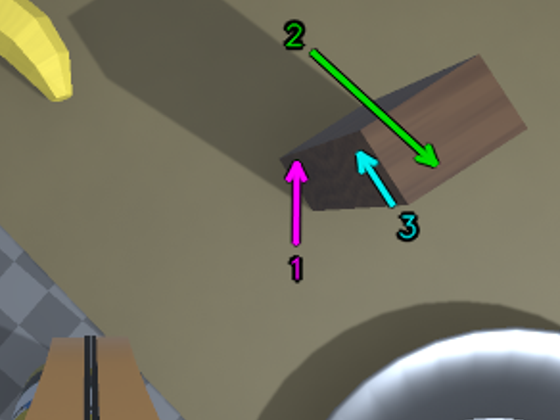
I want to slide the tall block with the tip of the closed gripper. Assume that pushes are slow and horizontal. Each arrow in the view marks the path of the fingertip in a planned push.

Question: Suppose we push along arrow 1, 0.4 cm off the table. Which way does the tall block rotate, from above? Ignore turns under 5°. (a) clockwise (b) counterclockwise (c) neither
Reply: a
